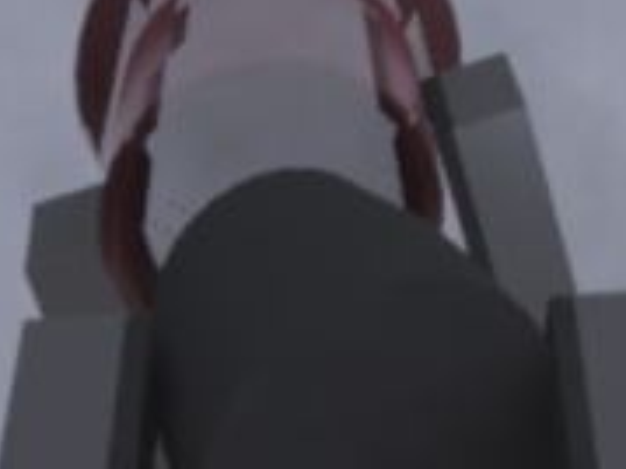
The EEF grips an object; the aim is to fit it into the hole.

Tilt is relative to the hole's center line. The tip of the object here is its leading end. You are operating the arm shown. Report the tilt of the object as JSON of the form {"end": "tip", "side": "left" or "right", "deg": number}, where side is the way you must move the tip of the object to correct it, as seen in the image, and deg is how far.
{"end": "tip", "side": "right", "deg": 18}
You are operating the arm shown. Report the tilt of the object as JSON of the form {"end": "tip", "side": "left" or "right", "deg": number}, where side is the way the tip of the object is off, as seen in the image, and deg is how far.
{"end": "tip", "side": "left", "deg": 18}
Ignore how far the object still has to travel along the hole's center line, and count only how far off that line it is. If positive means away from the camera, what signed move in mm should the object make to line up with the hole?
-2.2 mm
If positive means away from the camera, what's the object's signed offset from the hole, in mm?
+2.2 mm
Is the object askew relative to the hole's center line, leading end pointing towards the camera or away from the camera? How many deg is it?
Towards, 1°
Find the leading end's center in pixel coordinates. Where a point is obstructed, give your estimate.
[275, 285]
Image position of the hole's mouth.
[273, 220]
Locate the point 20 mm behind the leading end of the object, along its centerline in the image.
[363, 426]
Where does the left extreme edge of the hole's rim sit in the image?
[116, 230]
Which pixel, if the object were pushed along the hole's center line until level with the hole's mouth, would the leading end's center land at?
[274, 243]
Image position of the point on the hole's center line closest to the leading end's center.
[274, 261]
